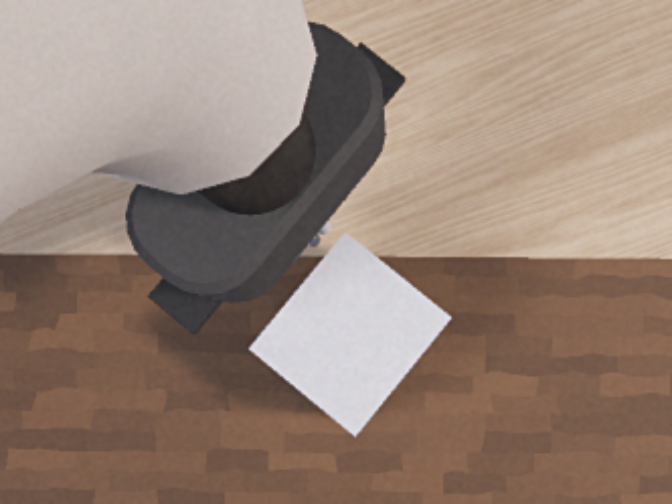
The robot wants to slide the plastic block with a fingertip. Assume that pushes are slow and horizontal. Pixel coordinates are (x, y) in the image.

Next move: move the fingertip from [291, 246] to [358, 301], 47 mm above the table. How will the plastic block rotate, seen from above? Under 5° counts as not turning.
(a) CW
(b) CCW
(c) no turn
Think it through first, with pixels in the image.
In the image, it goes mostly right.
The center of mass is at [355, 335].
The push's line passes above the center of mass.
Pushing right, above the center of mass, turns it clockwise.
Answer: a
